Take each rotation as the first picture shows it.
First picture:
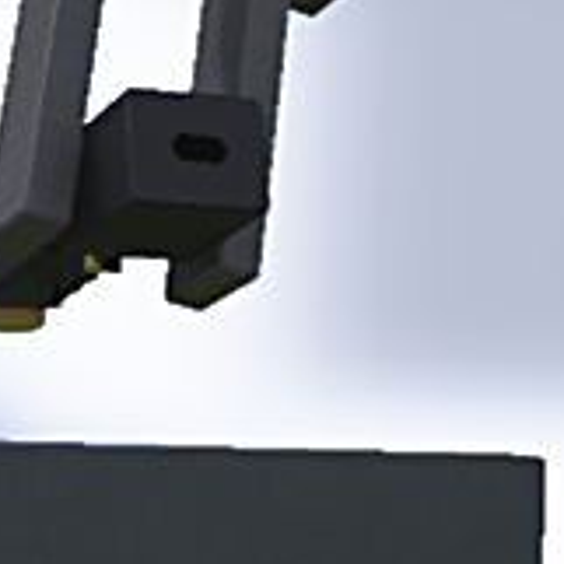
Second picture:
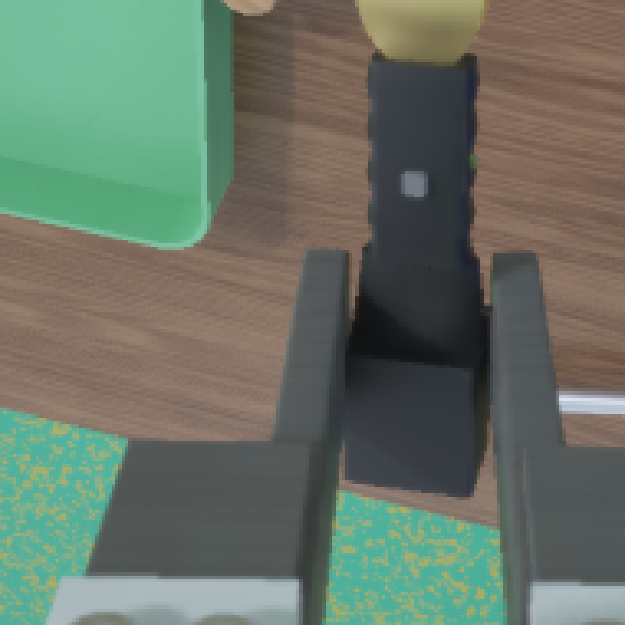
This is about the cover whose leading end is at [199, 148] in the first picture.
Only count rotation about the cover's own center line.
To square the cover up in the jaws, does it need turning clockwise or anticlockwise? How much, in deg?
Clockwise, 12 deg
